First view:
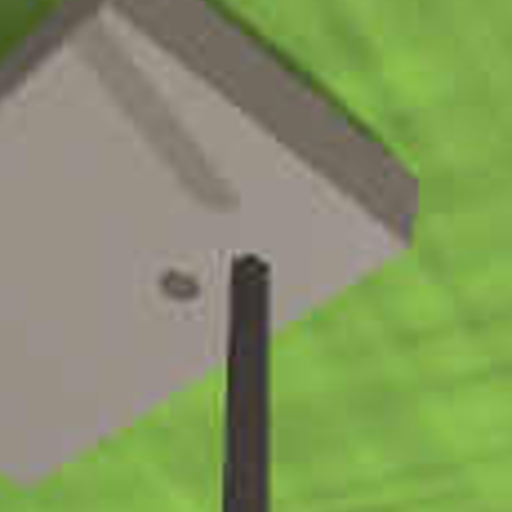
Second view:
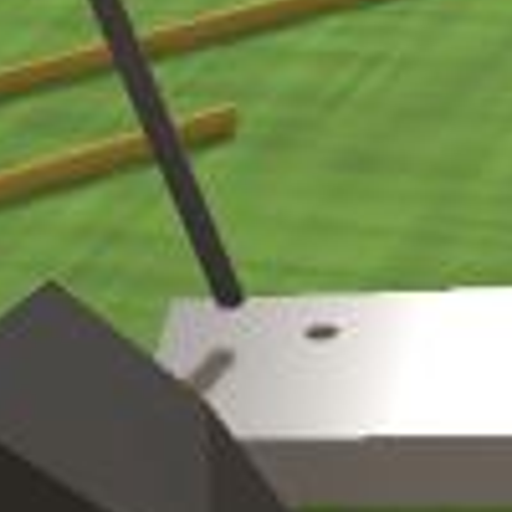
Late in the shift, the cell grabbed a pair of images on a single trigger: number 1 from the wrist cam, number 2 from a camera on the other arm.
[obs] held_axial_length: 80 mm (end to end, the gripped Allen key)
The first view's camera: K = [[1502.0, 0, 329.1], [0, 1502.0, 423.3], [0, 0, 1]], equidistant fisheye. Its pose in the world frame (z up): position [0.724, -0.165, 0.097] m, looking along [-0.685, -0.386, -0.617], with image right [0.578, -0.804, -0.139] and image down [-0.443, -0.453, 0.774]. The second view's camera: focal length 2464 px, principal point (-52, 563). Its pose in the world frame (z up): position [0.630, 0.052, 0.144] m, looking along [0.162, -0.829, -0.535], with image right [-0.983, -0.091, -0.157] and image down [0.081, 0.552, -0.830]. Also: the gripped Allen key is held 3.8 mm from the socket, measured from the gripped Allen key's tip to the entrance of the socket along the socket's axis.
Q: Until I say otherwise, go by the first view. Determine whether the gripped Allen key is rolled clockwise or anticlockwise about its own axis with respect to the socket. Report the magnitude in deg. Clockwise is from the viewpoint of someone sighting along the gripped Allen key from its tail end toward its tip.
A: Hard to tell from this view: somewhere between 50 degrees clockwise and 12 degrees clockwise. I'd look again from closer, or from another side.

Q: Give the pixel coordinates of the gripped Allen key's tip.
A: (249, 270)

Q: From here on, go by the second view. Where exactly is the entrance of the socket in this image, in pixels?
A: (321, 332)

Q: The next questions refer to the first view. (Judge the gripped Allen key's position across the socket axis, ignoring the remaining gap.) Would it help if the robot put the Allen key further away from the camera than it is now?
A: Yes

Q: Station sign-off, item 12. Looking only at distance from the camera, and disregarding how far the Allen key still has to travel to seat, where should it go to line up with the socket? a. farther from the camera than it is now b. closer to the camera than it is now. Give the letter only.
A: a

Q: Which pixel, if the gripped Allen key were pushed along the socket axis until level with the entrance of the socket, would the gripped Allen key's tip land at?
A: (257, 238)

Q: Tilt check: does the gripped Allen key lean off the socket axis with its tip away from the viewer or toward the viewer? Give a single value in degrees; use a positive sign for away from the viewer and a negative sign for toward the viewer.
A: 14

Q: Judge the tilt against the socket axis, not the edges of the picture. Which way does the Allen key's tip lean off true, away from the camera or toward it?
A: Away

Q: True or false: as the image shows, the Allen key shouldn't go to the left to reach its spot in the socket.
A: False

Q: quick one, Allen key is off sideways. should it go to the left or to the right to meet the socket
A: to the left

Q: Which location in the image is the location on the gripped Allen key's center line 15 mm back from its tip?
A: (247, 383)

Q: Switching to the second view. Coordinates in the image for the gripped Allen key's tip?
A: (232, 304)

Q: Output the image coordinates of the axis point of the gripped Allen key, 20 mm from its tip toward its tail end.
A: (169, 152)

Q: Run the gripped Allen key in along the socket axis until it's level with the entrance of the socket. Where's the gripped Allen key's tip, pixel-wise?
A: (235, 333)

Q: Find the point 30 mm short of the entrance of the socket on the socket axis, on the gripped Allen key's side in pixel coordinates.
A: (300, 86)

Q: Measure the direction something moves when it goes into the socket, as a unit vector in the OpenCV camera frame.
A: [0.16, 0.83, 0.54]

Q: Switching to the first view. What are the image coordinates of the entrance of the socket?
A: (179, 286)

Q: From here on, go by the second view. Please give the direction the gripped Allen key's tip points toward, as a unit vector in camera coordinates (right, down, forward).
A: [0.40, 0.79, 0.46]

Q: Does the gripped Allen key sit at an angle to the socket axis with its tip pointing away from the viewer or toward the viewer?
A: toward

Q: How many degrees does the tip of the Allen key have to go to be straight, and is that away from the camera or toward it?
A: 2°, away from the camera
